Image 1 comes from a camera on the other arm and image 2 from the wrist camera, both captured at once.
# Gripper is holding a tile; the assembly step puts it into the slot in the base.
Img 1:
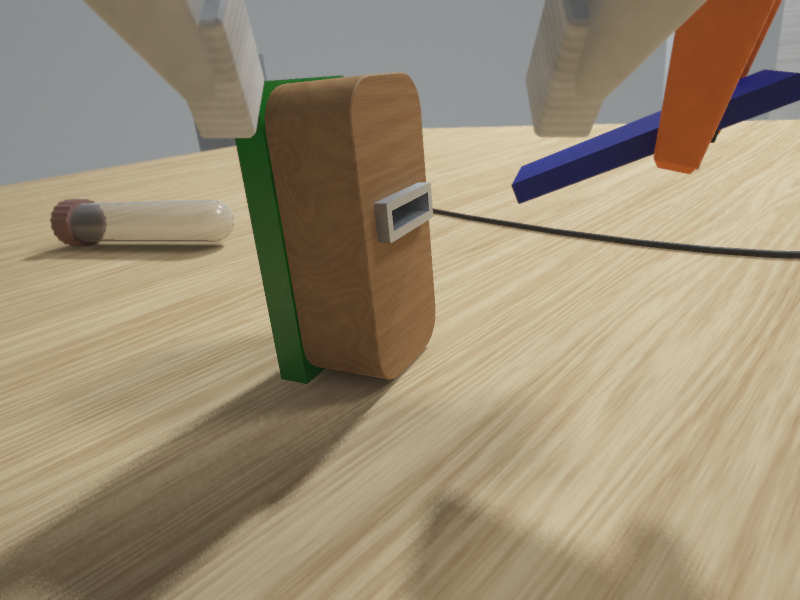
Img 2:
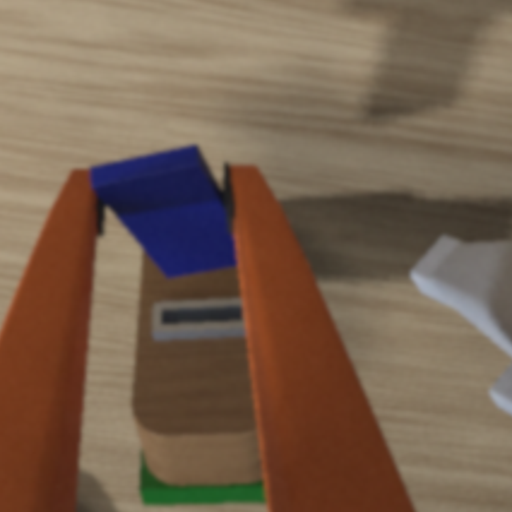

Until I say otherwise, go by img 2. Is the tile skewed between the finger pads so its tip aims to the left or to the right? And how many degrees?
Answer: Right, 15.9°
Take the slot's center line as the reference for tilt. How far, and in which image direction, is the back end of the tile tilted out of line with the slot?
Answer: 11.1° to the left
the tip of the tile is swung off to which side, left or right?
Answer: right
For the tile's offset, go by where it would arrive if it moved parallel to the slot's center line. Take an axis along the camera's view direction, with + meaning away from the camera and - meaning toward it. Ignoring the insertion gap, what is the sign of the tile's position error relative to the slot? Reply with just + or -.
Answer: -
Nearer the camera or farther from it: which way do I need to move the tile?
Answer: Farther from it.
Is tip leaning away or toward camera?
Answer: away
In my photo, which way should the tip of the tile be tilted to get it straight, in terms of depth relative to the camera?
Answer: Toward the camera
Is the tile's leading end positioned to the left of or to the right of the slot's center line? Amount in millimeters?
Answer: Right, 4.0 mm
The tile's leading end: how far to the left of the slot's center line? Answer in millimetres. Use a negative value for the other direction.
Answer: -4.0
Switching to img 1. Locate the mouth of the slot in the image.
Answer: (411, 210)
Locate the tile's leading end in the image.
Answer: (519, 184)
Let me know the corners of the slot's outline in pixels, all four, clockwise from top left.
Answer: (391, 210), (427, 192), (429, 210), (393, 231)
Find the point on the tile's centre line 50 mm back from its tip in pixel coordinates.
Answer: (761, 90)
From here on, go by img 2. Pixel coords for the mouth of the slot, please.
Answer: (201, 314)
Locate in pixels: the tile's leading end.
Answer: (209, 262)
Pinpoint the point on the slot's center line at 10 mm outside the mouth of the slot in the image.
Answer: (198, 292)
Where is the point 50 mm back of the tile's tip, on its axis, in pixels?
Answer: (149, 173)
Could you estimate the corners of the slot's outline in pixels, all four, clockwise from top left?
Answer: (161, 309), (242, 305), (242, 320), (160, 324)
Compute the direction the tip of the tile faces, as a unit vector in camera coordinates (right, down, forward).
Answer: [0.28, 0.42, 0.86]
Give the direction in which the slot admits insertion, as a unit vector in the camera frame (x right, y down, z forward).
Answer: [0.12, 0.72, 0.69]
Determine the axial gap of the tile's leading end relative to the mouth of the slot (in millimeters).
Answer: 31.3 mm
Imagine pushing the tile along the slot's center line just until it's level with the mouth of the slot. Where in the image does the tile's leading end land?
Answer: (219, 337)
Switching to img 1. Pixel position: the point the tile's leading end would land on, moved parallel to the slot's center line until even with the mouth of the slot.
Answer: (401, 185)
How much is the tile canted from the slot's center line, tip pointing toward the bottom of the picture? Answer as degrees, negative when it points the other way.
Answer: 21.0
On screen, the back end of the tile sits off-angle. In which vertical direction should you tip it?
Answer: Down
